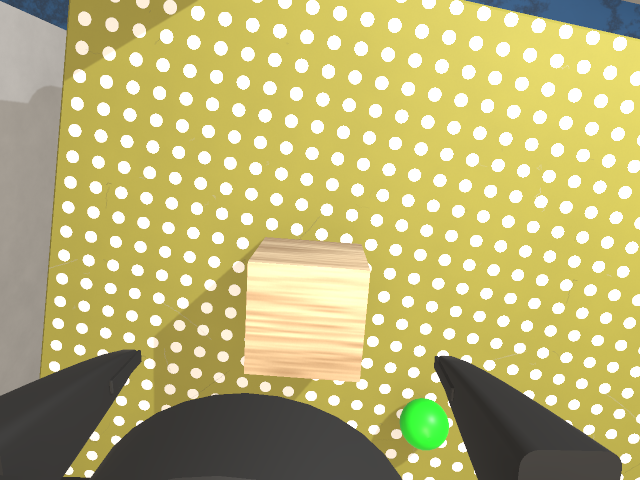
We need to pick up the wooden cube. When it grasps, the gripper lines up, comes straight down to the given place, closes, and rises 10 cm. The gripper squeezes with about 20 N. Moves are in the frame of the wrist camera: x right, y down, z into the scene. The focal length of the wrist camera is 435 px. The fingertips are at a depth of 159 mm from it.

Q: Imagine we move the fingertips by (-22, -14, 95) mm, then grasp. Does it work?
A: No

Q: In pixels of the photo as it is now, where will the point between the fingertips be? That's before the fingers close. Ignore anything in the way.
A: (261, 290)

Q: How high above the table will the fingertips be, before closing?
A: 28 mm

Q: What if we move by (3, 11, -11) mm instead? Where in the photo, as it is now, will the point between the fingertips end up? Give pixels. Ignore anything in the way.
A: (292, 400)

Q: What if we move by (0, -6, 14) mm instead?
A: (289, 333)

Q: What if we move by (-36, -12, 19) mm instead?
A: (203, 317)

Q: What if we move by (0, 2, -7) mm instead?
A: (285, 368)

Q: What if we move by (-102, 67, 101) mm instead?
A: (128, 425)

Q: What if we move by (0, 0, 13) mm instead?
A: (289, 349)

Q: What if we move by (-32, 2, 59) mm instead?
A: (233, 329)
